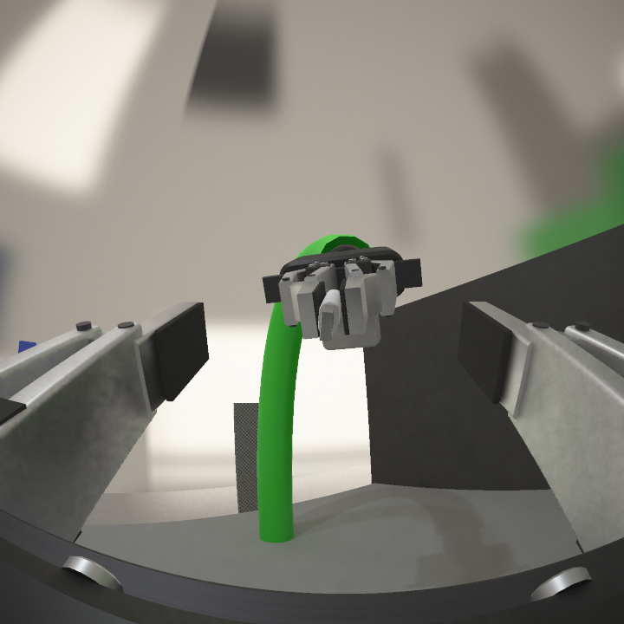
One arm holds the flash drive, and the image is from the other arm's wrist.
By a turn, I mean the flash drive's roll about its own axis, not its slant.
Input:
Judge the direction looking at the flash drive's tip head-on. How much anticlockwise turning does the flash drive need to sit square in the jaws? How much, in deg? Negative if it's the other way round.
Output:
12
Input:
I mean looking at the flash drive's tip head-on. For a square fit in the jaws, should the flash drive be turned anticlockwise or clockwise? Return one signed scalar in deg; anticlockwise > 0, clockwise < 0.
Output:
12
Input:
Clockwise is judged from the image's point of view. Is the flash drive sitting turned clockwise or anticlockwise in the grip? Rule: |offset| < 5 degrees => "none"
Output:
Clockwise
